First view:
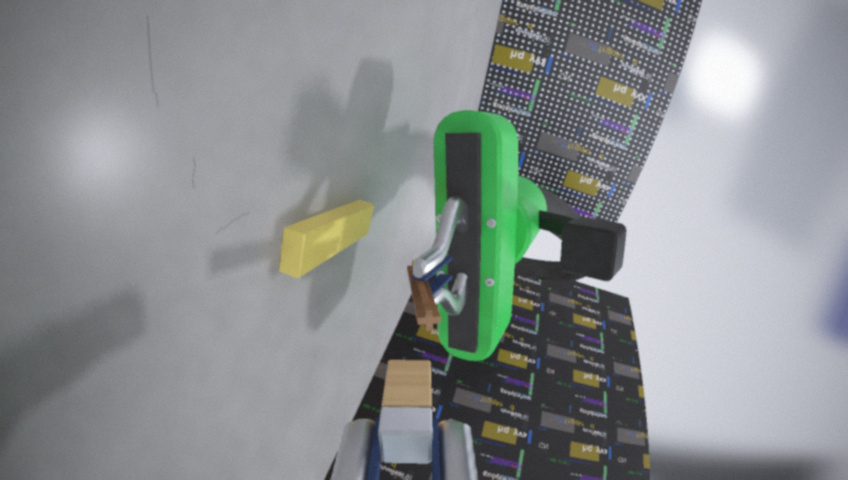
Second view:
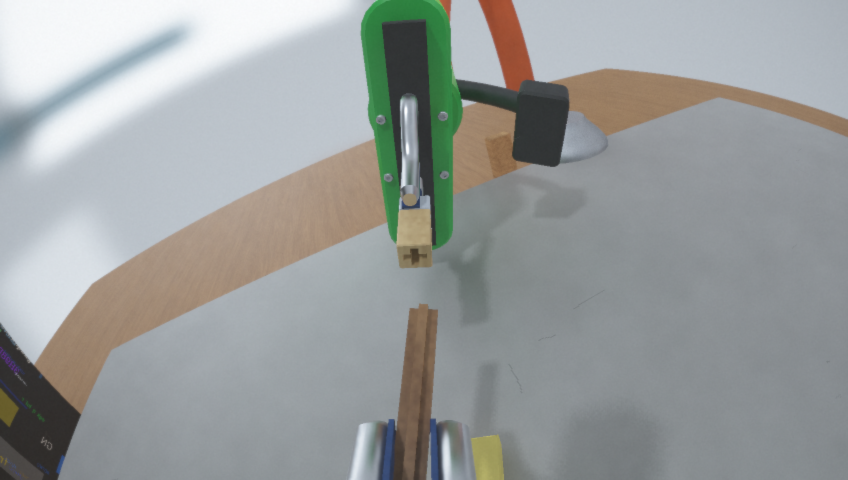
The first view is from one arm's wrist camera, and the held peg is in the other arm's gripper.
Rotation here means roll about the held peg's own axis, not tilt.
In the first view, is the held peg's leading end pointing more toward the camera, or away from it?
Toward

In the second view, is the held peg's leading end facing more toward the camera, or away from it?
Away
